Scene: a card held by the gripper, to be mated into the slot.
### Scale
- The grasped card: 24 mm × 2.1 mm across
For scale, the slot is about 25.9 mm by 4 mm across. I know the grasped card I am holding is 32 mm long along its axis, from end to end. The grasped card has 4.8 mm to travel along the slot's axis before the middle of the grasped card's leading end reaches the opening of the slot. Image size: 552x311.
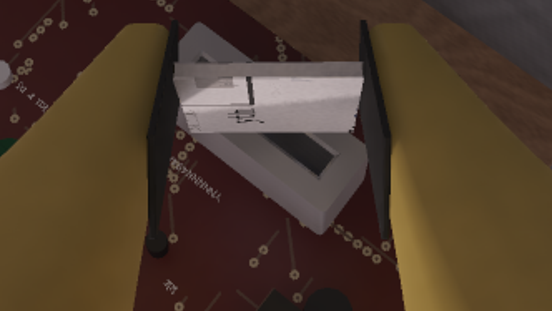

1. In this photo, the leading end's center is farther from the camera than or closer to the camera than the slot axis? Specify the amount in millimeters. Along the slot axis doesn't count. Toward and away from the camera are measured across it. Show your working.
Leading end at [272, 125], slot at [258, 113]
Gap along the axis ≈ 4.8 mm
Pushed straight in, it lands at [271, 135]
Its miss has a component of 22.3 px closer to the camera
Scale that way ≈ 6.39 px/mm
Offset = 22.3 / 6.39 = 3.5 mm
Answer: closer, 3.5 mm
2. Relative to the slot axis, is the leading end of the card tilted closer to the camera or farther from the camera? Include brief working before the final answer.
If it were straight, the card would be seen about 18° from end-on
It's seen about 12° from end-on
Its back end leans 18 - 12 = 6° closer to the camera, so its leading end points farther from the camera
Answer: farther
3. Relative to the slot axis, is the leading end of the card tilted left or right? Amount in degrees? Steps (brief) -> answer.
Leading end at [272, 125]
30 mm back along its center line: [268, 74]
If it were straight, that would be at [272, 50]
The difference has a component of 4.7 px left
At about 7.84 px/mm, that's 4.7 / 7.84 = 0.6 mm
Its back end leans asin(0.6 / 30) = 1° that way, so its leading end points right
Answer: right, 1°
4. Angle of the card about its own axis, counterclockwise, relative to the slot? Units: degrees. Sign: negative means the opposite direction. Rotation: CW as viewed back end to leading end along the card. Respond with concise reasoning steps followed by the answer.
Across its leading end, its midline runs from [191, 125] to [353, 125]
Matched to the slot, that would run from [209, 76] to [337, 175]
So it's rolled about 38° counterclockwise
Answer: 38
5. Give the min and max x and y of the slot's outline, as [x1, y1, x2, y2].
[185, 54, 334, 175]
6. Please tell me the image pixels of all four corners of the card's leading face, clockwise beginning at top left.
[191, 118], [352, 118], [353, 132], [190, 133]
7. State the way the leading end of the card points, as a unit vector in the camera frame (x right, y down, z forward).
[0.02, 0.41, 0.91]
